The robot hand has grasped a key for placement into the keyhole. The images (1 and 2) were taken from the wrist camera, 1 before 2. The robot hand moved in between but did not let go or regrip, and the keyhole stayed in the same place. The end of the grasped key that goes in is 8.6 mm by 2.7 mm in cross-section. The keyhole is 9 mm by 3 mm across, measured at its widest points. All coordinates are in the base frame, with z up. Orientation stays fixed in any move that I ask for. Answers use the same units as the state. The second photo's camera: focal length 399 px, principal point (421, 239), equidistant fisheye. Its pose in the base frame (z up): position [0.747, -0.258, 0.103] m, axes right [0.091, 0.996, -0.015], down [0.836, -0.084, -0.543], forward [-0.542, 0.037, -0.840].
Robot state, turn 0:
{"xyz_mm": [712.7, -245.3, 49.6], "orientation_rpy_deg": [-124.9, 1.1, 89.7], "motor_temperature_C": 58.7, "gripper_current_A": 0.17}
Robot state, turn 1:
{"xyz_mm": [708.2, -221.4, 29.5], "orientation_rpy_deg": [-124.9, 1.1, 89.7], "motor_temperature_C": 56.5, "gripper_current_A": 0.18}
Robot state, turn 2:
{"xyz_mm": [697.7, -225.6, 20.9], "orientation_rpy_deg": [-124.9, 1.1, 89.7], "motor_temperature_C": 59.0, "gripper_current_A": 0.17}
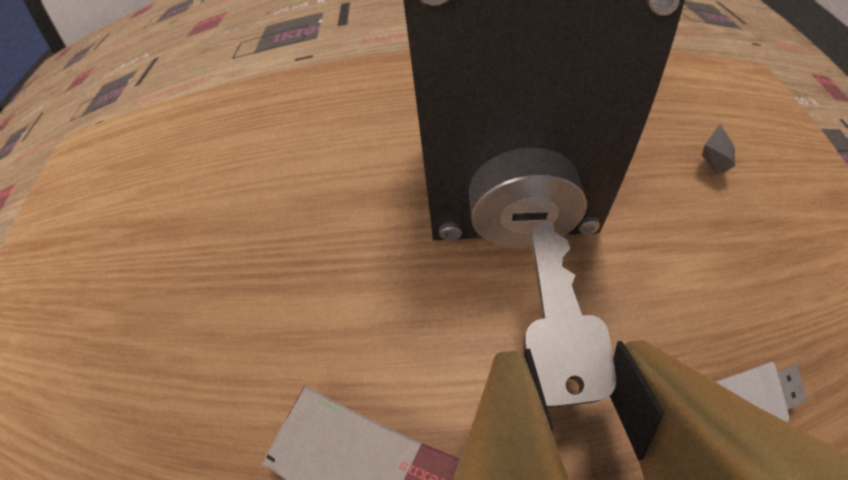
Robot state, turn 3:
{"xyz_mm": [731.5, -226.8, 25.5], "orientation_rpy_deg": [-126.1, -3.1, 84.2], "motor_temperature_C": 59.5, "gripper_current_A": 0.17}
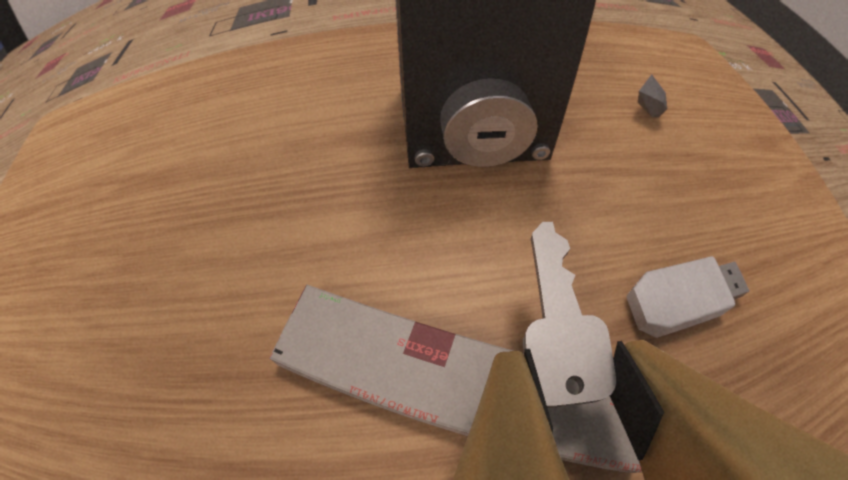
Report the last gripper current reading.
0.17 A
